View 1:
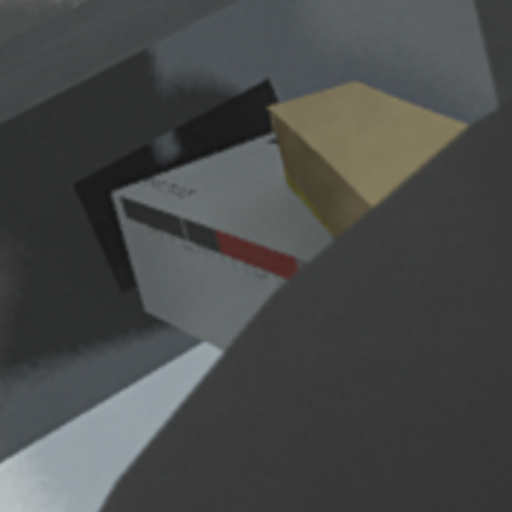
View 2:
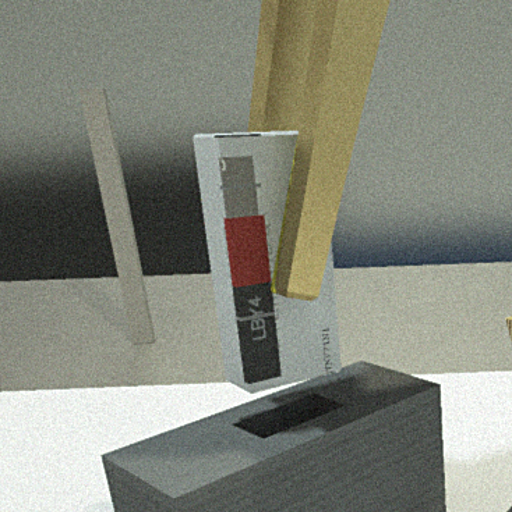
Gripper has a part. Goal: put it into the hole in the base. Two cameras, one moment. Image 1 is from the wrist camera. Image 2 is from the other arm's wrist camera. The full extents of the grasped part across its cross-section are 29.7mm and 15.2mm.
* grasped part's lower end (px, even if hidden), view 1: [235, 210]
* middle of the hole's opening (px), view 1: [196, 184]
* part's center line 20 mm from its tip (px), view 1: [311, 234]
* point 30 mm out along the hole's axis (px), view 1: [310, 210]
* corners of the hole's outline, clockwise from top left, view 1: [72, 183], [268, 77], [312, 185], [122, 294]
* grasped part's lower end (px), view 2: [284, 376]
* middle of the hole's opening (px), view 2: [290, 414]
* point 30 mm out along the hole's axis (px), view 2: [277, 317]
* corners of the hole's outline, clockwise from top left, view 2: [231, 424], [313, 393], [346, 405], [263, 438]
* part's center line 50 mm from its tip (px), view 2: [266, 202]
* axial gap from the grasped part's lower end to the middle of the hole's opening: 11.5 mm
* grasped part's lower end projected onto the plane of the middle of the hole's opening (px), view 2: [289, 412]
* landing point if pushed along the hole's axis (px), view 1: [195, 200]
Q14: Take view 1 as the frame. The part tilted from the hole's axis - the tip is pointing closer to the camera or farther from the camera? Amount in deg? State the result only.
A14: farther, 1°
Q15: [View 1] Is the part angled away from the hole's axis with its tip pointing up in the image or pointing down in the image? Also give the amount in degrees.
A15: up, 2°
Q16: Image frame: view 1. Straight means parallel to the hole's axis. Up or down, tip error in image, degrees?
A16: Up 2°
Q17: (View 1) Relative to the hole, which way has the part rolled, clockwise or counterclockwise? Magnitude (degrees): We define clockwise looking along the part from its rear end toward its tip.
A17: clockwise, 8°
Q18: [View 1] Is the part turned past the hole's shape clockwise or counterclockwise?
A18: clockwise
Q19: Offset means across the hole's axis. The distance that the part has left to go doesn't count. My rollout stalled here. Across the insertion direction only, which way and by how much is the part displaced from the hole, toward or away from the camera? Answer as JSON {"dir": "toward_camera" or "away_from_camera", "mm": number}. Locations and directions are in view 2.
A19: {"dir": "away_from_camera", "mm": 2.0}
